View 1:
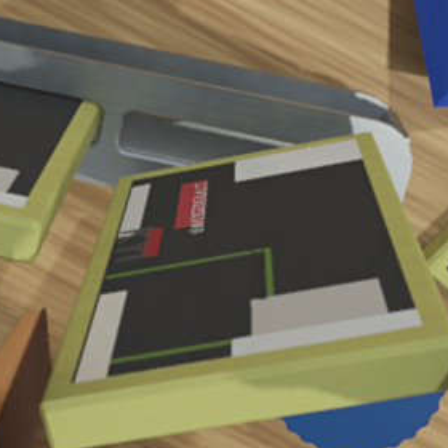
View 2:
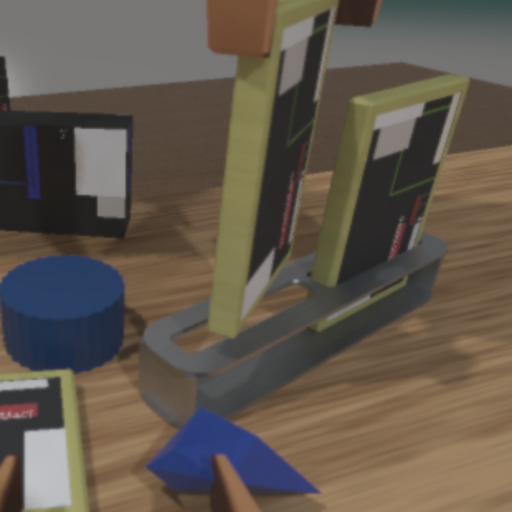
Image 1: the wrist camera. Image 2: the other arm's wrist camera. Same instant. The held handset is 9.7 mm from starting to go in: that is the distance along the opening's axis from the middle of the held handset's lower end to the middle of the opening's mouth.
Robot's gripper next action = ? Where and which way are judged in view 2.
Turn the held handset 24 deg clockwise, as seen from its rear end. Then push it straight in.
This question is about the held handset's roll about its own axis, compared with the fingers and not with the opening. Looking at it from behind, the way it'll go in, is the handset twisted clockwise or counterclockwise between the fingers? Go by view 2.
counterclockwise
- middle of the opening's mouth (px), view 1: (246, 156)
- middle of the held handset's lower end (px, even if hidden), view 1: (246, 170)
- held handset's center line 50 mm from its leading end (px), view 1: (247, 261)
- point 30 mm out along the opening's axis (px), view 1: (247, 202)
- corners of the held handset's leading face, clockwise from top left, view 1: (122, 179), (367, 134), (372, 160), (128, 204)
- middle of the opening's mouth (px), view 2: (249, 313)
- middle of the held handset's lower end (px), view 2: (252, 291)
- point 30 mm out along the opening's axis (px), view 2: (260, 240)
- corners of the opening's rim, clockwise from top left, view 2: (168, 337), (296, 279), (321, 291), (192, 354)
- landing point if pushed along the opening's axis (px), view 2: (249, 313)
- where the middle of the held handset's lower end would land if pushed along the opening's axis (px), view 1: (246, 156)
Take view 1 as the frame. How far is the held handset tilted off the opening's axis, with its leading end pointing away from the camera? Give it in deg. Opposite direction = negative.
0
